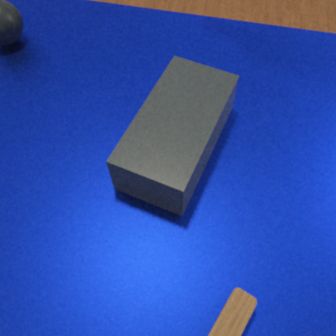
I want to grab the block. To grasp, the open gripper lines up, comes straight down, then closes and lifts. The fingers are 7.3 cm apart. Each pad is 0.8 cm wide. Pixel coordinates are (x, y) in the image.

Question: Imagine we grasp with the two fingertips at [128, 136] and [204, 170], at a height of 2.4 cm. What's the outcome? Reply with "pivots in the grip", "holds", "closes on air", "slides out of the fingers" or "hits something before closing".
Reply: holds
